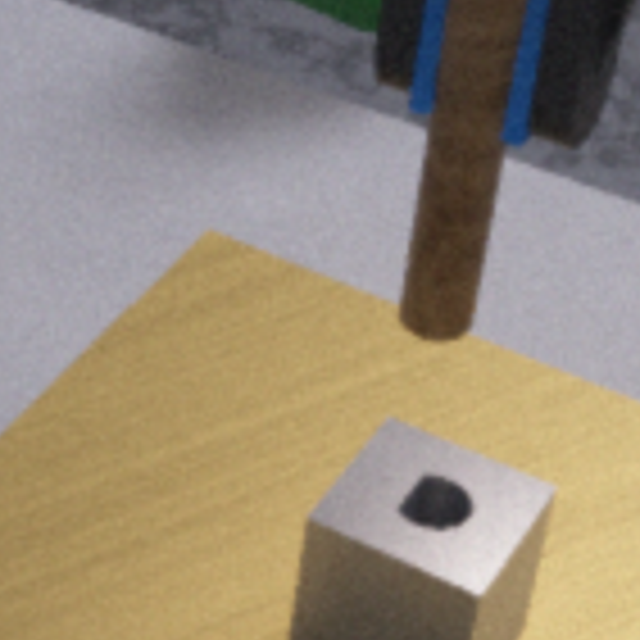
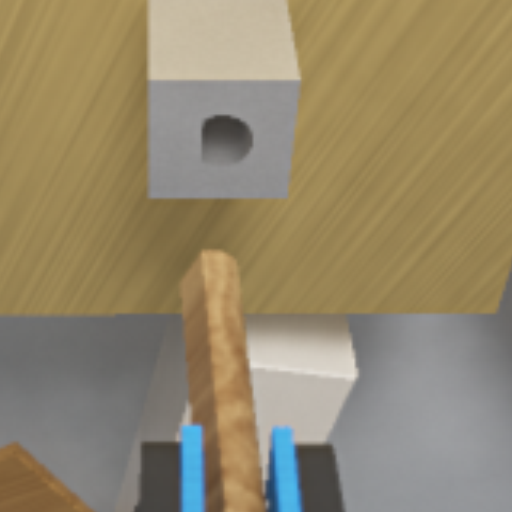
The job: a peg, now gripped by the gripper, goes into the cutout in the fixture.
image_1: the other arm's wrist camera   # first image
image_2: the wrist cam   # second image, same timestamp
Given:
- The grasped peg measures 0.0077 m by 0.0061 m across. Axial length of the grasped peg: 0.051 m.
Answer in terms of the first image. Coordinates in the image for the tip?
(435, 314)
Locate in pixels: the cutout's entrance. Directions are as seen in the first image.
(433, 501)
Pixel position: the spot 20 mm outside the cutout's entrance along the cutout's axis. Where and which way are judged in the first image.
(460, 356)
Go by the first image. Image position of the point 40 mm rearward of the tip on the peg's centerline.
(489, 5)
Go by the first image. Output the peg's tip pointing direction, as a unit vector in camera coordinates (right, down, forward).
[-0.02, 0.75, 0.67]
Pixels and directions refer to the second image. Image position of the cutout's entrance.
(221, 141)
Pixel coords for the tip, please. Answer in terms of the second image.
(207, 270)
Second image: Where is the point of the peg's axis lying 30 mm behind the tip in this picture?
(227, 486)
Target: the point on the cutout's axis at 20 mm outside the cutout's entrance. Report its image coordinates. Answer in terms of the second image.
(229, 237)
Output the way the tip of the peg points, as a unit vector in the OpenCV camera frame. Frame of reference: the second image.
[-0.06, -0.80, 0.60]
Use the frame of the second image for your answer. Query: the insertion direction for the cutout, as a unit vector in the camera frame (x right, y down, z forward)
[-0.03, -0.72, 0.70]
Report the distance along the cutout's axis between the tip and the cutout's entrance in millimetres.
24.8 mm
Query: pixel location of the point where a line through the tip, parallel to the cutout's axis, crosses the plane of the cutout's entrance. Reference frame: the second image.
(199, 148)
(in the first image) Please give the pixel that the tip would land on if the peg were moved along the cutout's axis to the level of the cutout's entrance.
(402, 497)
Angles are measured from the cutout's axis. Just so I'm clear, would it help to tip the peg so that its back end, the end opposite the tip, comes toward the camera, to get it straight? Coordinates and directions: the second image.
Yes
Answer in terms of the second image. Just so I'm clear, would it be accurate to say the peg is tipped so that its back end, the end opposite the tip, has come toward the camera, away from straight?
No
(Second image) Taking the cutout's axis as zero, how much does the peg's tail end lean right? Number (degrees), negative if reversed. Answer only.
1
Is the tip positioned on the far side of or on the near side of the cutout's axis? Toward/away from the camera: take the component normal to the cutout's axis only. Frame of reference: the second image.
far side
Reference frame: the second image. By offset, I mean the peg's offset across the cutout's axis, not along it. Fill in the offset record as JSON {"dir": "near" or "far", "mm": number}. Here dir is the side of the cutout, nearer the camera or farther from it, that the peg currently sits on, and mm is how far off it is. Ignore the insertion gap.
{"dir": "far", "mm": 1.0}
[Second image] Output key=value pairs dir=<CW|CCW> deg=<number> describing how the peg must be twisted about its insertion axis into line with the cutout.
dir=CCW deg=23
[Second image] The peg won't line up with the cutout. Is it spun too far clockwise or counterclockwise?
It's spun 23° too far clockwise.
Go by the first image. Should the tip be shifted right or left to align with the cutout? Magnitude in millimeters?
right, 3.2 mm
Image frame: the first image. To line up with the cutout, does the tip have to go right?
yes
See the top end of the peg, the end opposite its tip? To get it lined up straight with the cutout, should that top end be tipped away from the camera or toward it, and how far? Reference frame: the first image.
Away from the camera, 7 degrees.
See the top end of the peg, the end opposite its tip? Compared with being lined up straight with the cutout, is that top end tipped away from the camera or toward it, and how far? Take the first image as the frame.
Toward the camera, 7 degrees.
